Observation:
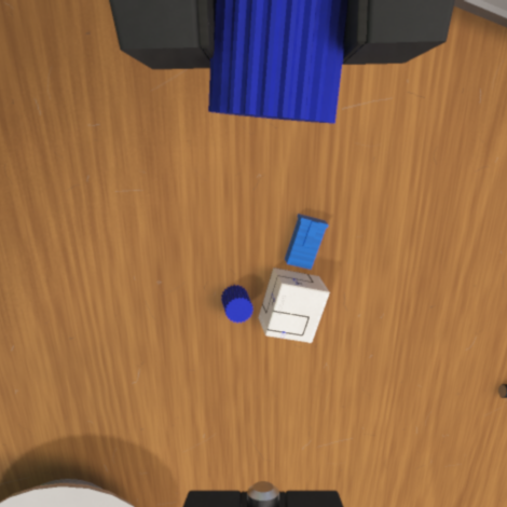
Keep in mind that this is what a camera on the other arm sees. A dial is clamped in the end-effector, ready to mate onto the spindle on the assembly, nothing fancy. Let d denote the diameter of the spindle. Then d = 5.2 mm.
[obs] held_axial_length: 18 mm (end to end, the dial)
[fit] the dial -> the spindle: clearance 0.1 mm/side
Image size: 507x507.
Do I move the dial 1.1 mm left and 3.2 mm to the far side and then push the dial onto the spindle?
No. That move goes the wrong way. Swing the dial's rear end 4.8° left, pivoting on its leading end. Move the dial 1.1 mm left and 3.2 mm to the near side. Then guide it straight on.
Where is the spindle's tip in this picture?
(263, 486)
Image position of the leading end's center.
(271, 117)
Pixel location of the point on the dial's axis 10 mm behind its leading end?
(279, 29)
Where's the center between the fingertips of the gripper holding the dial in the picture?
(280, 57)
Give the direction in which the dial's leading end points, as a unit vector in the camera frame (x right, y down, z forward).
[-0.08, 0.92, 0.39]
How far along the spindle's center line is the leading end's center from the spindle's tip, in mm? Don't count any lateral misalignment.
54.4 mm
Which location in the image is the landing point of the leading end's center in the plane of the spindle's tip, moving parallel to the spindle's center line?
(270, 476)
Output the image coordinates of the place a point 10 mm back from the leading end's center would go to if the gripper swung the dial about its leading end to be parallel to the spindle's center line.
(272, 29)
